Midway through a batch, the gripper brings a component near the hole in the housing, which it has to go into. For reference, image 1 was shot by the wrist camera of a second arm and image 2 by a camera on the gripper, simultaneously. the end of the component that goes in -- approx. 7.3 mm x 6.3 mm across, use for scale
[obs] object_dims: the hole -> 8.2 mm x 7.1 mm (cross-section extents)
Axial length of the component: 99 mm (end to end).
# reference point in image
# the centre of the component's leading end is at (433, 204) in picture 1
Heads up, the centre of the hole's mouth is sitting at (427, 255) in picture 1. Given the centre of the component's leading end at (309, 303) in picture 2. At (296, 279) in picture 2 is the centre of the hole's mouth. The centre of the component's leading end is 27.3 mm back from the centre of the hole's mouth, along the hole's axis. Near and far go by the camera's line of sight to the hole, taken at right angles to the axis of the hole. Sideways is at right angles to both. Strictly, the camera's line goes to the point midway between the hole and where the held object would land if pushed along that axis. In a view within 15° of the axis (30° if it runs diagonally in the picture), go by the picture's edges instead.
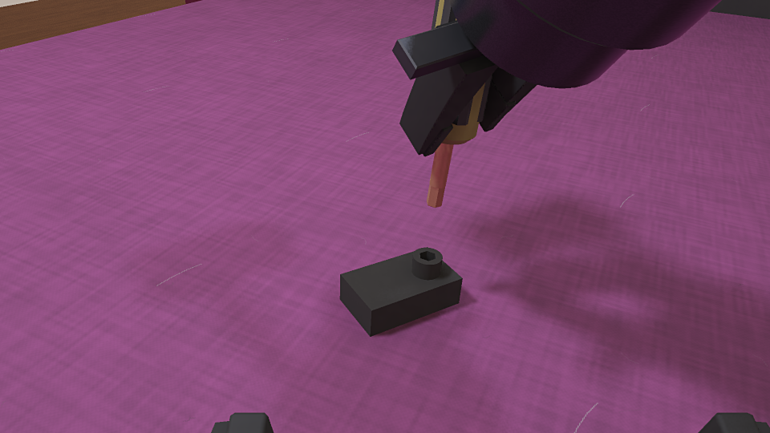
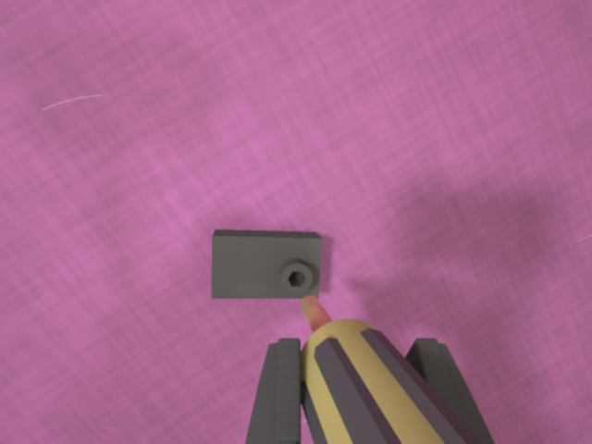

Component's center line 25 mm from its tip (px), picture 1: (443, 152)
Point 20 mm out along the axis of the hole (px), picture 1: (431, 219)
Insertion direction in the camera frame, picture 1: [-0.05, 0.85, 0.52]
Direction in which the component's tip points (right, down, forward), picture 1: [-0.12, 0.86, 0.49]
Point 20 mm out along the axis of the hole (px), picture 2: (304, 297)
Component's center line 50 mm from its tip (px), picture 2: (365, 400)
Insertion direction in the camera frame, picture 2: [-0.13, -0.18, 0.98]
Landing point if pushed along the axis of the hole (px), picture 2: (298, 277)
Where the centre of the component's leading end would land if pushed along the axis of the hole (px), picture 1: (428, 254)

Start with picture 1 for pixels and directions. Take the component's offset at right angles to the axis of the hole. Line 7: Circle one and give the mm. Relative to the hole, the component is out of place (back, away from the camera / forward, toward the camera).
Back, away from the camera, 0.9 mm

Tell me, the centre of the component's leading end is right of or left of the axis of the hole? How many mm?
Right, 0.1 mm

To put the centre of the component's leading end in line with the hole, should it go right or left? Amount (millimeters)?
Left, 0.1 mm

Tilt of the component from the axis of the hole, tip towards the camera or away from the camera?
Towards

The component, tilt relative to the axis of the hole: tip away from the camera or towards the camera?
Towards

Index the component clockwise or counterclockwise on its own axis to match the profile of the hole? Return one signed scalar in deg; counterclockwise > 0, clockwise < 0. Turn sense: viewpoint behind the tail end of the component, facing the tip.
-3.2

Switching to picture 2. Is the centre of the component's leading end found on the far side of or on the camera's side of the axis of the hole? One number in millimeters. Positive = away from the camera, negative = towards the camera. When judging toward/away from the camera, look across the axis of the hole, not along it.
-0.3

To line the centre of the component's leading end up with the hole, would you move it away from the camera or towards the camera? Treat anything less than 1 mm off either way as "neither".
neither
